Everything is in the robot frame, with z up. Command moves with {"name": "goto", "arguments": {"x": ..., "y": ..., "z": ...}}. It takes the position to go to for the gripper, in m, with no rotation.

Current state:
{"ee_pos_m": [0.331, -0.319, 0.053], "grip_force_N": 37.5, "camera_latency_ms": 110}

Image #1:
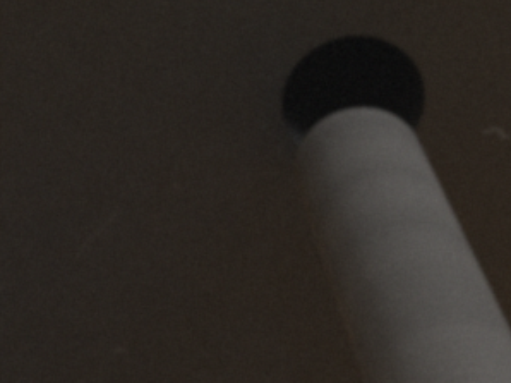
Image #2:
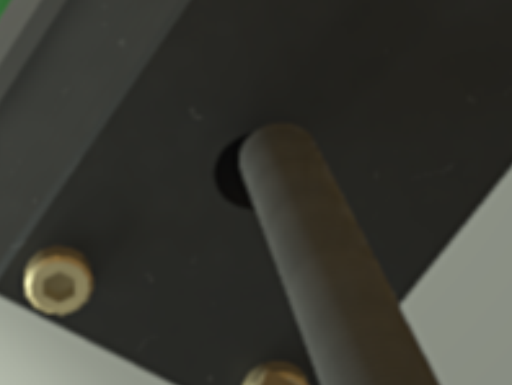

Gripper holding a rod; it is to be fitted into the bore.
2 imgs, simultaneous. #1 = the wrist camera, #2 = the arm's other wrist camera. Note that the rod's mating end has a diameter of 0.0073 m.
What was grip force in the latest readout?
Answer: 37.5 N
